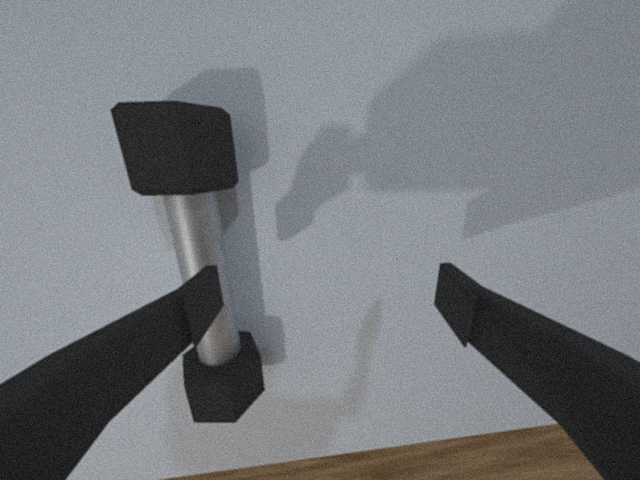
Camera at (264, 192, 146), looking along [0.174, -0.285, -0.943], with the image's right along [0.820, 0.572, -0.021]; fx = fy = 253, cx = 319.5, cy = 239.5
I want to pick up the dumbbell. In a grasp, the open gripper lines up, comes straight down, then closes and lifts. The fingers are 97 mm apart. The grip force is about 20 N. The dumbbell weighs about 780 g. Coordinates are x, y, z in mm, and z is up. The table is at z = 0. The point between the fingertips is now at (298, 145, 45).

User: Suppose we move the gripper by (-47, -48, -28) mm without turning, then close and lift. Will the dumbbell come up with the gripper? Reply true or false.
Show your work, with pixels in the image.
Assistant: Open fingertips: (129, 279) and (296, 278)
Their height above the table: 17 mm
Way in: clear.
The fingers overlap it by 16 mm from their tips.
Width at the pads: 23 mm
Once gripped, the pads press on it head-on.
Weight: about 780 g
Center of mass: (206, 279), 2 mm horizontally from the middle of where it's gripped
The pads can hold that.
Answer: true

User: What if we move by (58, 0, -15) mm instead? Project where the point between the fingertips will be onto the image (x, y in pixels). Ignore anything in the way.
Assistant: (414, 326)

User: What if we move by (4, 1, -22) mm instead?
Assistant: (334, 266)

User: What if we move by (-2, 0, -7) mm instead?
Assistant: (323, 275)
